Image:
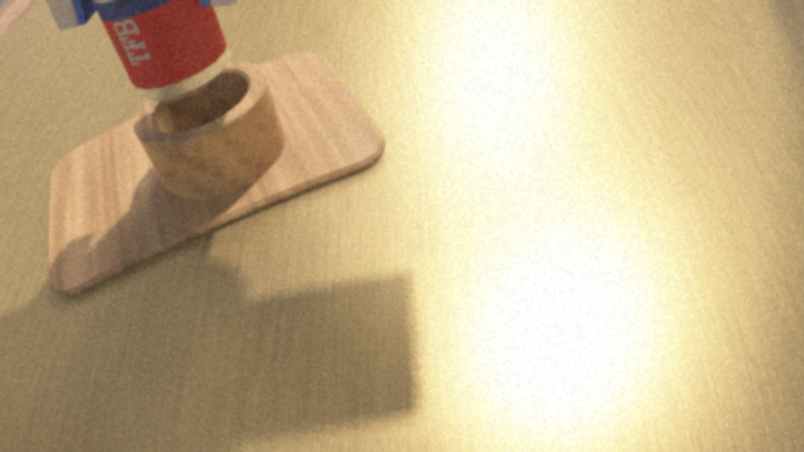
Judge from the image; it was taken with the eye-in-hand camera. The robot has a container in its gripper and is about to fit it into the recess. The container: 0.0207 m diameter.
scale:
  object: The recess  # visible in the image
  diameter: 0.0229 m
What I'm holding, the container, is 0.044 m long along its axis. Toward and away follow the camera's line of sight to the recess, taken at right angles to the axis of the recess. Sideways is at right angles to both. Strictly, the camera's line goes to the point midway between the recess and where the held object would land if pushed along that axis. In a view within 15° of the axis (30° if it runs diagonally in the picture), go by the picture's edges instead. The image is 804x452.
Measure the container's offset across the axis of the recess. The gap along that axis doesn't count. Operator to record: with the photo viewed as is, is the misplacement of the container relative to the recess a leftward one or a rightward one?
Leftward
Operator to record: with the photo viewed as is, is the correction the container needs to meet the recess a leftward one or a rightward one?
Rightward
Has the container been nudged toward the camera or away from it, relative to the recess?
Toward it
